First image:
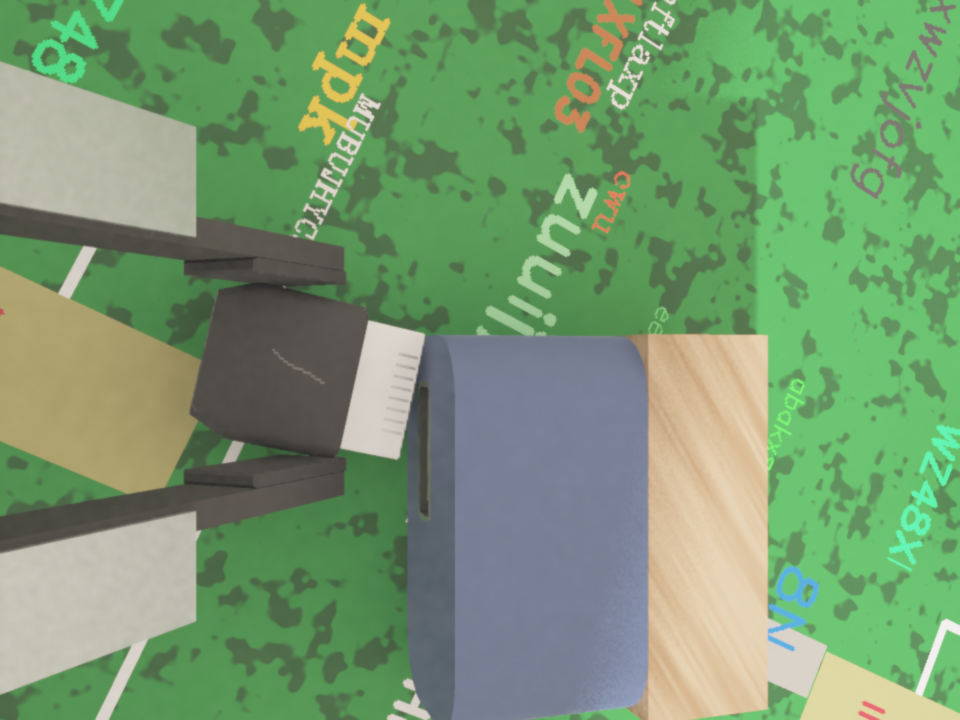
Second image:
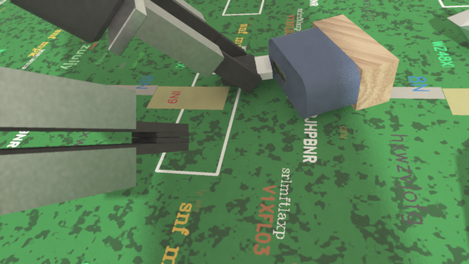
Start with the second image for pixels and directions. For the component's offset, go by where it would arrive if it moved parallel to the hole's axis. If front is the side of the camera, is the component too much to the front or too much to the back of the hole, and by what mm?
Too much to the back, 8.1 mm.
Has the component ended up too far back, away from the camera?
Yes
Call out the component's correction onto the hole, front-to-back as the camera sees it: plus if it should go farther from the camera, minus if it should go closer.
-8.1 mm
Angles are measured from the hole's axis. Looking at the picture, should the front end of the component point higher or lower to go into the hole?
higher
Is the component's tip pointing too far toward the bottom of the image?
Yes
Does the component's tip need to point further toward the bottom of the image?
No
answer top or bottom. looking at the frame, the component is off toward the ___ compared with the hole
top
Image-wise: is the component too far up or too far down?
Too far up
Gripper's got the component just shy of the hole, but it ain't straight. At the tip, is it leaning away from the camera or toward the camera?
Toward
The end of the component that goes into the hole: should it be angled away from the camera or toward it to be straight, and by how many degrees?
Away from the camera, 10°
